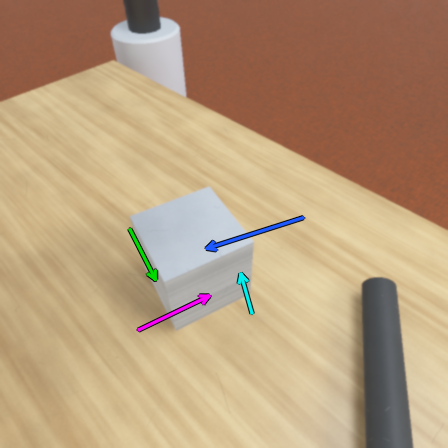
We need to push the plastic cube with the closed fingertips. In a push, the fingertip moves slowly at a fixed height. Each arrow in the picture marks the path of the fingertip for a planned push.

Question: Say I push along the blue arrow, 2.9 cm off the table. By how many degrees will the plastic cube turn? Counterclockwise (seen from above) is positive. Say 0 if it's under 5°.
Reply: 0
